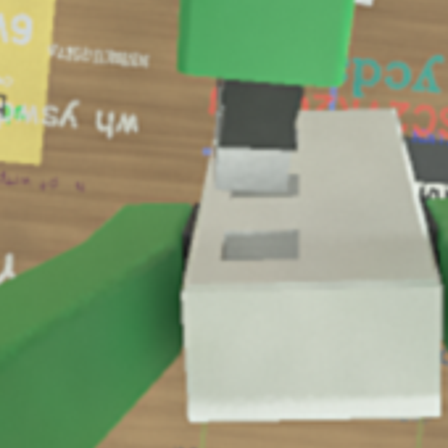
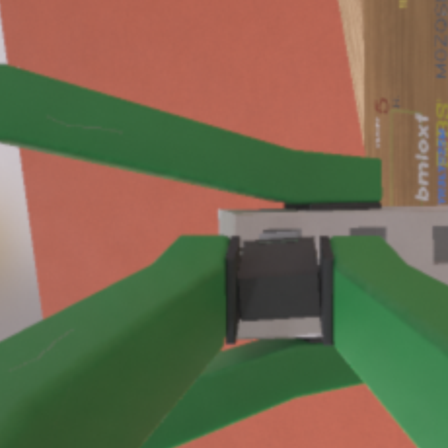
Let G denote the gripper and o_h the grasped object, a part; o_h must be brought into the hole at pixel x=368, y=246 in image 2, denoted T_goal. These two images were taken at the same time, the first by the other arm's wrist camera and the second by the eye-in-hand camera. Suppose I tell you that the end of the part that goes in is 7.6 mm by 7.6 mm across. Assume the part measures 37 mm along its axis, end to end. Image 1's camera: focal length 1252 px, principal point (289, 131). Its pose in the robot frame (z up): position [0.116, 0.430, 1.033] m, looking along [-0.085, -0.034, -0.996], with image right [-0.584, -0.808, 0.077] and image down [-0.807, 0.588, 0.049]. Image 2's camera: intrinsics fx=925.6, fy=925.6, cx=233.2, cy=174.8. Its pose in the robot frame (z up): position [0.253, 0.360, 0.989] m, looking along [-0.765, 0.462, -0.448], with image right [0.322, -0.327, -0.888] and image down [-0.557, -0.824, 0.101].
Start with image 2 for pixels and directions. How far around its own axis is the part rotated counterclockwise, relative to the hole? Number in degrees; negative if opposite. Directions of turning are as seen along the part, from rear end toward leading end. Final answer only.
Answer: 5
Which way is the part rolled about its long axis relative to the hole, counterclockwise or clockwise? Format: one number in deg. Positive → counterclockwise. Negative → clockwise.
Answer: 5
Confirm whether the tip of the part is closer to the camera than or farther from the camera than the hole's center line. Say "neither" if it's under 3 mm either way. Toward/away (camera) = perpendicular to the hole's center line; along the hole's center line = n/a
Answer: closer
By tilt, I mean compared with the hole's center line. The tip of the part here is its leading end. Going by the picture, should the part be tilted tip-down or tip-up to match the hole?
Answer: tip-down
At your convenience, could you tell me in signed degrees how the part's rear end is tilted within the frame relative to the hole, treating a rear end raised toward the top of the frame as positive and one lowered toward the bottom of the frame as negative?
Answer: -11°
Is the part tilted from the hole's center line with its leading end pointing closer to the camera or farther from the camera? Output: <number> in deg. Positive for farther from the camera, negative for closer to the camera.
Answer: 12
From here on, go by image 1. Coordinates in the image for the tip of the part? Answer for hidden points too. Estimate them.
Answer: (249, 172)
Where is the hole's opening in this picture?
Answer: (264, 185)
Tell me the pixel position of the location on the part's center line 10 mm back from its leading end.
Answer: (256, 93)
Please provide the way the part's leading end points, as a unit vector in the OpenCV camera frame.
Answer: [-0.10, 0.84, 0.54]
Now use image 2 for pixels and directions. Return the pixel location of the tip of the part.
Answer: (279, 250)
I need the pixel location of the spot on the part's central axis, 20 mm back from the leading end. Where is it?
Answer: (279, 273)
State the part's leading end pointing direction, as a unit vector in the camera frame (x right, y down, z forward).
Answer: [0.05, -0.13, 0.99]
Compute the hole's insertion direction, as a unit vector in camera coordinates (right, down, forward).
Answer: [-0.21, -0.01, 0.98]
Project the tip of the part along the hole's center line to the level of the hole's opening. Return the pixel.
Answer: (267, 245)
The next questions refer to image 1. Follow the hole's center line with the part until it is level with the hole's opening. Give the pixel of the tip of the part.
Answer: (252, 256)
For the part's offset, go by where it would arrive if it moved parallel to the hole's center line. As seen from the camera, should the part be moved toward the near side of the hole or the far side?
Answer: far
